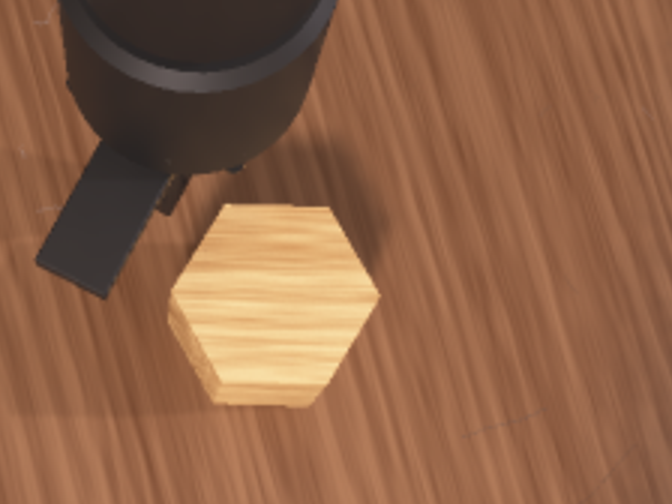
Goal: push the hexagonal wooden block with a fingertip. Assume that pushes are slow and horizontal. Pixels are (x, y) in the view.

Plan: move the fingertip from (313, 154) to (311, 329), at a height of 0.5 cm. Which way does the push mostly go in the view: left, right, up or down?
down

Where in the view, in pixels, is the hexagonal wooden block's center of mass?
(268, 309)

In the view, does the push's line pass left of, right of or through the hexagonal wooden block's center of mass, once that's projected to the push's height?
Right of it

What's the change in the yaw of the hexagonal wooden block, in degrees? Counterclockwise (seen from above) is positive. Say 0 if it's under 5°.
-42
